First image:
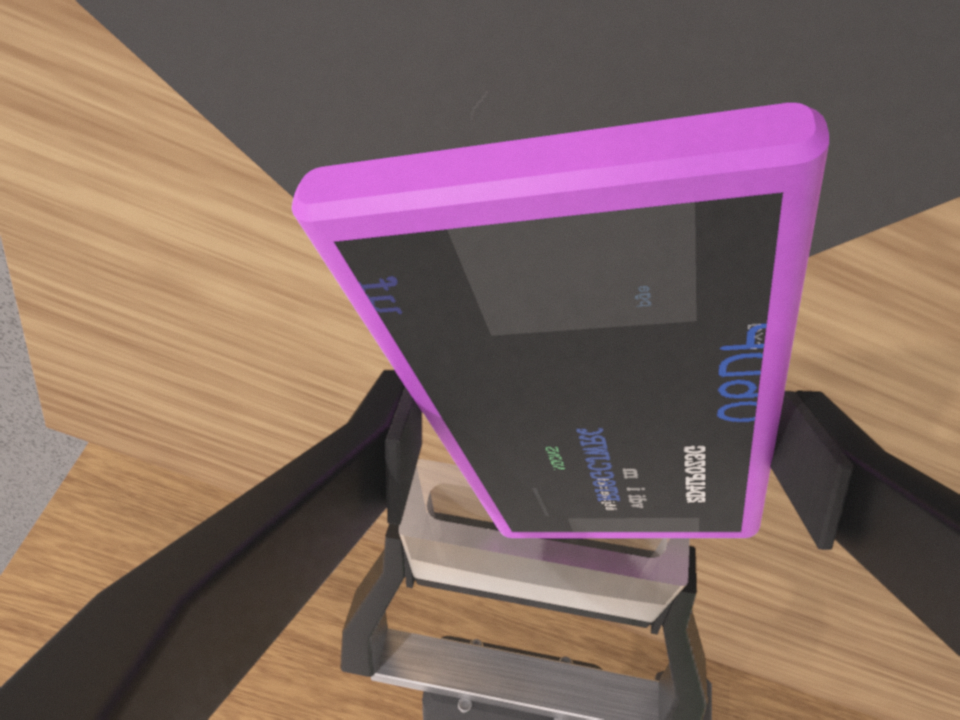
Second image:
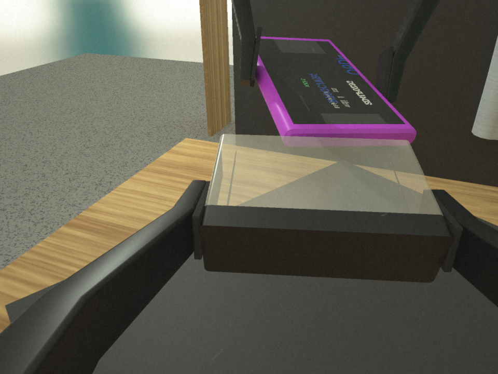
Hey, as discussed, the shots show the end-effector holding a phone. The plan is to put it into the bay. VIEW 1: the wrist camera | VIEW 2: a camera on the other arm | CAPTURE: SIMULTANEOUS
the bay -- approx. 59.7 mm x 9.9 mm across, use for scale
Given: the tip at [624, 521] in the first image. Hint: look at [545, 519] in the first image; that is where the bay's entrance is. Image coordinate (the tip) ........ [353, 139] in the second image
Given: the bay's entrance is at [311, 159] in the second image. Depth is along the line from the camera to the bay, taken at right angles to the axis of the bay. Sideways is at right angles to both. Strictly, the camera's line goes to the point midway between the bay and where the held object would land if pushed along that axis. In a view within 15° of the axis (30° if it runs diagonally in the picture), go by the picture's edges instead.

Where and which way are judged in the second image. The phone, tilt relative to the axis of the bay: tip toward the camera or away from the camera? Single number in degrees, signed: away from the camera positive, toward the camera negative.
4
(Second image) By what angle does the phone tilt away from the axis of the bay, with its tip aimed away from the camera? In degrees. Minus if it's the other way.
4
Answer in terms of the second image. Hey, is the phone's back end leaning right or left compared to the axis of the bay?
left
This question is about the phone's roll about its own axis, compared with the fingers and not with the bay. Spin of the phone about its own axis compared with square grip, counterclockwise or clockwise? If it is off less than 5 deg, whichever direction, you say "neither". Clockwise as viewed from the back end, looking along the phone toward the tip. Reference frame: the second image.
neither
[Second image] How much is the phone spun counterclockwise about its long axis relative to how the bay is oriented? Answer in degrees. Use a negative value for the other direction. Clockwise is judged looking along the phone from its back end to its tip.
6
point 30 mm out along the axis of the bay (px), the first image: [554, 473]
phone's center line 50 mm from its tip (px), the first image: [599, 420]
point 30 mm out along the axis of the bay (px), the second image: [307, 120]
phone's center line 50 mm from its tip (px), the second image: [316, 86]
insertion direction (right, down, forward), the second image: [-0.07, 0.64, -0.77]
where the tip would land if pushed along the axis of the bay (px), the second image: [357, 157]
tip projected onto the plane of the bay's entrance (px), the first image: [615, 538]
